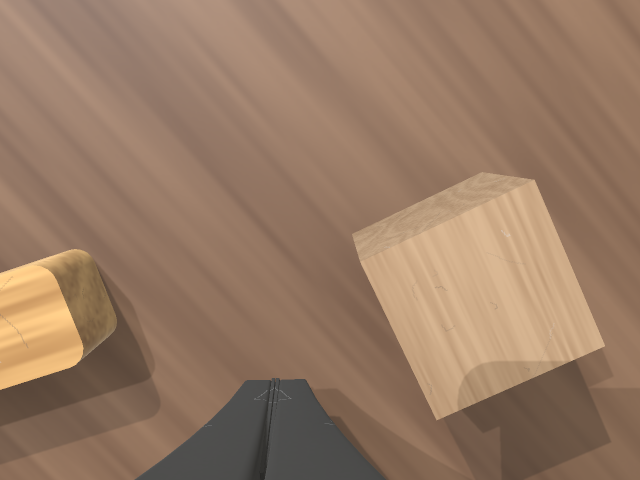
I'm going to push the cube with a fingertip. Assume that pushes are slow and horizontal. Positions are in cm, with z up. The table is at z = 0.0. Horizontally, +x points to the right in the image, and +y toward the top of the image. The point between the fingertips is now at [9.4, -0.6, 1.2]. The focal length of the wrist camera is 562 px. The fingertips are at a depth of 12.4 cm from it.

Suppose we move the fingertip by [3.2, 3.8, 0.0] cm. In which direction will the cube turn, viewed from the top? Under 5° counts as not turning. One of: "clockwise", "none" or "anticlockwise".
clockwise

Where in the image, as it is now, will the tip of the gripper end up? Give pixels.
[425, 231]

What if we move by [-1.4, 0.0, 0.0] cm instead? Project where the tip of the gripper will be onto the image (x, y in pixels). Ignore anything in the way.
[215, 399]
